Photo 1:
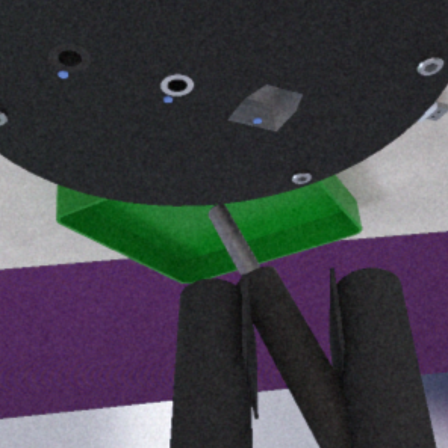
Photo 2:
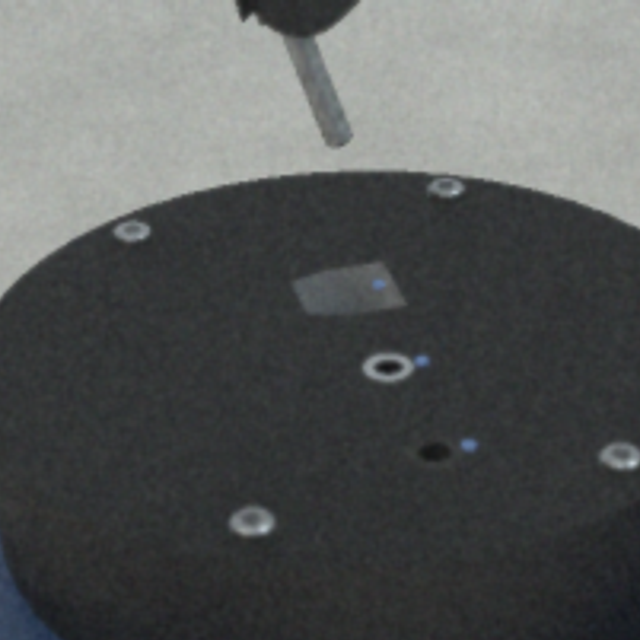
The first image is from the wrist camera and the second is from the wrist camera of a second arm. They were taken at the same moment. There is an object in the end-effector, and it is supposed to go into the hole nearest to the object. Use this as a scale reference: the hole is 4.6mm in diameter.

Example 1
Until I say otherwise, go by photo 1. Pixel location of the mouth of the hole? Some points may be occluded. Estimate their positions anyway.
(177, 85)

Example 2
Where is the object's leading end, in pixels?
(216, 209)

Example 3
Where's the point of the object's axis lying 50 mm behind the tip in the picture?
(343, 436)

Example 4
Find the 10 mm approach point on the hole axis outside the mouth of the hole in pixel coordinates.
(180, 122)

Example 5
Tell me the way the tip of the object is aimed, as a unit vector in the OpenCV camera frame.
[-0.43, -0.76, 0.49]

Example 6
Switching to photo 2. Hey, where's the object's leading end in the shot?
(341, 144)

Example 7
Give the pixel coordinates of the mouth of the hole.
(388, 367)

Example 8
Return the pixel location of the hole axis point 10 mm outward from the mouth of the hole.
(385, 305)

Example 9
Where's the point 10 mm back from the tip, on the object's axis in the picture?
(312, 72)

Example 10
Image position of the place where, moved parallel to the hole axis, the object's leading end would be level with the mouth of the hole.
(355, 356)

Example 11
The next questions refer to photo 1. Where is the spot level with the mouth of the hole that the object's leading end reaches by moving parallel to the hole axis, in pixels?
(202, 79)

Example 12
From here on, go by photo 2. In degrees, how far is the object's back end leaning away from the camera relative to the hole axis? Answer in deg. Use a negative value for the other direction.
+8.8

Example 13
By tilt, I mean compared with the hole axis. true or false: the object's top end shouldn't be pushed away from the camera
true

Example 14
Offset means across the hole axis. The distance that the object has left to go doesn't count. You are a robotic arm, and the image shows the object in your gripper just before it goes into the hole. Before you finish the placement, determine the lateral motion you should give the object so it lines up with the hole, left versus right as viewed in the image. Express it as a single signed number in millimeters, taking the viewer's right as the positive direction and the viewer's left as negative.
+4.8 mm

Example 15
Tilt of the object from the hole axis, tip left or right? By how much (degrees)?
right, 18.8°

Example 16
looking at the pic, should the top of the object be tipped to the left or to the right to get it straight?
right

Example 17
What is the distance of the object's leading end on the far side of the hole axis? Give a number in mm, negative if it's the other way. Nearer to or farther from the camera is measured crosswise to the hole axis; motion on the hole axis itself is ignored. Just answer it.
+3.3

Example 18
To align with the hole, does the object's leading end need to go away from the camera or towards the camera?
towards

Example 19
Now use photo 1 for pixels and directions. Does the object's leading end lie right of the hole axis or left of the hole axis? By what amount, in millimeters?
right, 5.7 mm

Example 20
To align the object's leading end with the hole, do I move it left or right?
left

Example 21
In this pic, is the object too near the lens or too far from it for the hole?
Too near

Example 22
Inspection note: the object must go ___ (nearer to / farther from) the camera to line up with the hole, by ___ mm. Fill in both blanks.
Farther from, 1.3 mm
